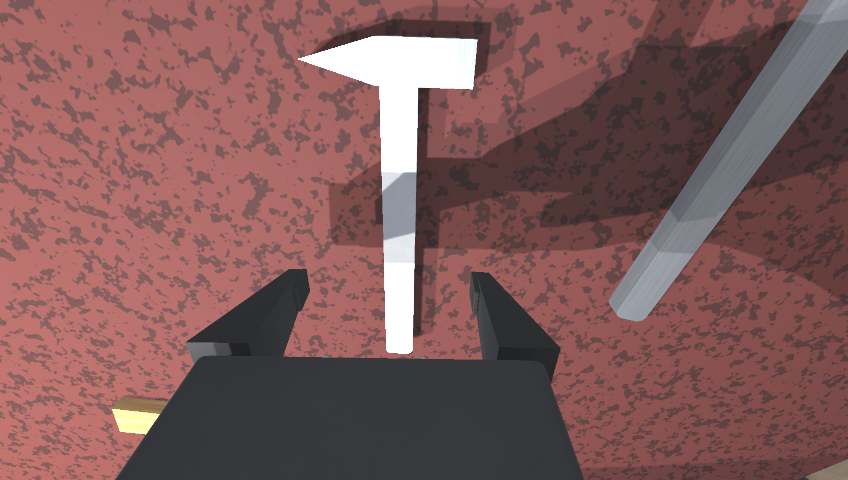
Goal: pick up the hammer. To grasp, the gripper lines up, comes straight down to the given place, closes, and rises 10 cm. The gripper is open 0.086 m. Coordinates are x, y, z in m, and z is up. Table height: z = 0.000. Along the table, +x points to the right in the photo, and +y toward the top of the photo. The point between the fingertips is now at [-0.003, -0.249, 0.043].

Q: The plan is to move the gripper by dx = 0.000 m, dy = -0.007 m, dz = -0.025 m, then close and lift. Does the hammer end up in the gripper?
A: No
